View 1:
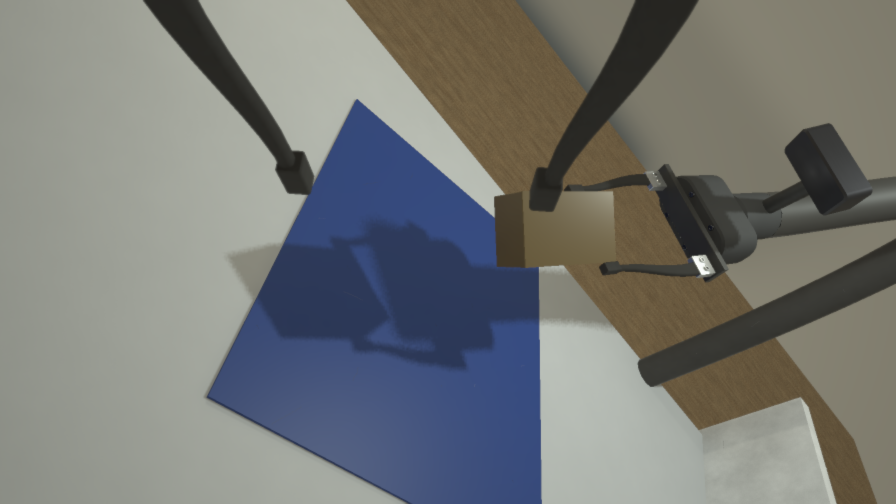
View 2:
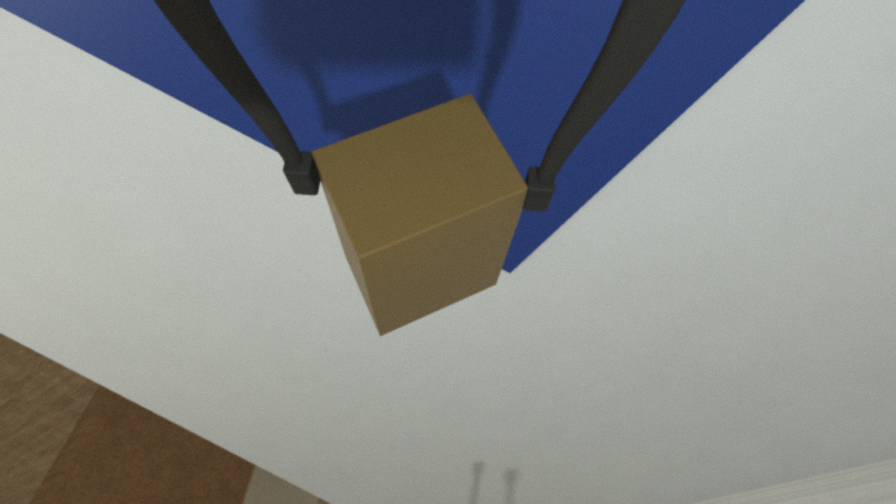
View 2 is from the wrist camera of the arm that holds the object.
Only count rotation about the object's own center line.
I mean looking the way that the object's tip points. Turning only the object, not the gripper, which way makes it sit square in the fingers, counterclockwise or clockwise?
clockwise
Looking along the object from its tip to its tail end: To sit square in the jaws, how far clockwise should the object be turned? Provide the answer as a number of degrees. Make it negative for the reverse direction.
-30
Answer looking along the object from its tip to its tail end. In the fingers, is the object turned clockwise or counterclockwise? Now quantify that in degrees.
clockwise, 30°
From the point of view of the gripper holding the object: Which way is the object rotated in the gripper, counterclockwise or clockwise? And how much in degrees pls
counterclockwise, 30°
